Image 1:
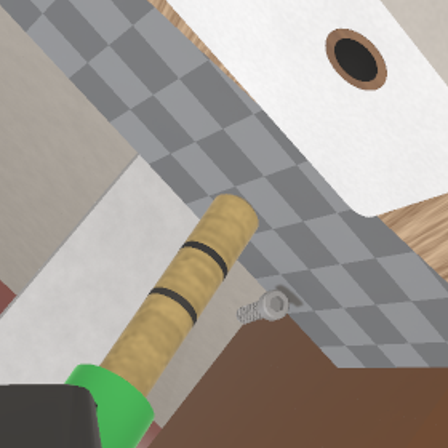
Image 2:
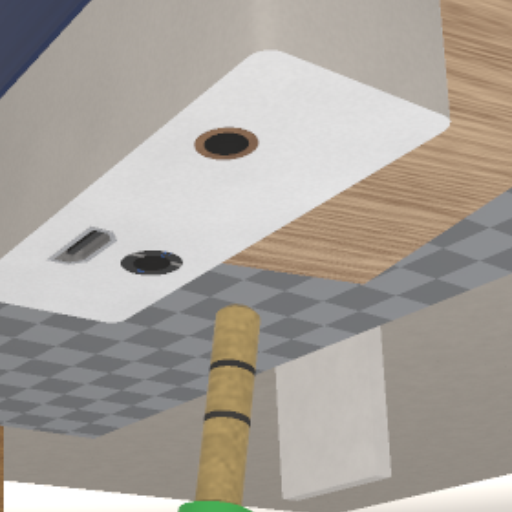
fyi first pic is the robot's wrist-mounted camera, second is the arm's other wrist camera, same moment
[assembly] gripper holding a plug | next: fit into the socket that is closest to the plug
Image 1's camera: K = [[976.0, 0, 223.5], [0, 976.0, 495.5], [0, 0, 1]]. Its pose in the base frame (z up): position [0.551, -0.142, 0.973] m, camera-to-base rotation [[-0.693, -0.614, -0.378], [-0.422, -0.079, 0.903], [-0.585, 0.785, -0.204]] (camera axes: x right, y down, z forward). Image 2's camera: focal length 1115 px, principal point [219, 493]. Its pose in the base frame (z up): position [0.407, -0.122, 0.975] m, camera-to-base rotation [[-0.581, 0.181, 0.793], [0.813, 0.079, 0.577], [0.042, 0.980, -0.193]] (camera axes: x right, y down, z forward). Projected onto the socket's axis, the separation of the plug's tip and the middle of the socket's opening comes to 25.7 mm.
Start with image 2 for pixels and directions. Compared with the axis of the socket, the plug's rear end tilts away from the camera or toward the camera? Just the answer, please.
Toward
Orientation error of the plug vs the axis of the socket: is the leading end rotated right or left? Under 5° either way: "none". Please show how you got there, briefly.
Leading end at [238, 311]
20 mm back along its center line: [224, 443]
If it were straight, that would be at [245, 450]
The difference has a component of 20.2 px left
At about 7.35 px/mm, that's 20.2 / 7.35 = 2.7 mm
Its rear end leans asin(2.7 / 20) = 8° that way, so its leading end points right
So: Right
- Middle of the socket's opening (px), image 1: [355, 60]
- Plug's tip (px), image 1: [239, 208]
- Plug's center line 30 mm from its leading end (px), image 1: [113, 395]
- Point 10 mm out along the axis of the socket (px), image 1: [311, 115]
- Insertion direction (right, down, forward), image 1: [0.58, -0.79, 0.20]
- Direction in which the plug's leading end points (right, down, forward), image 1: [0.47, -0.80, 0.36]
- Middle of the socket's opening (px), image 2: [226, 143]
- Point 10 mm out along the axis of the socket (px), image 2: [229, 208]
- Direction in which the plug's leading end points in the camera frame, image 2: [0.10, -0.94, 0.32]
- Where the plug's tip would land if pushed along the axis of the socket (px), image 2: [230, 143]
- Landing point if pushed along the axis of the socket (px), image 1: [355, 63]
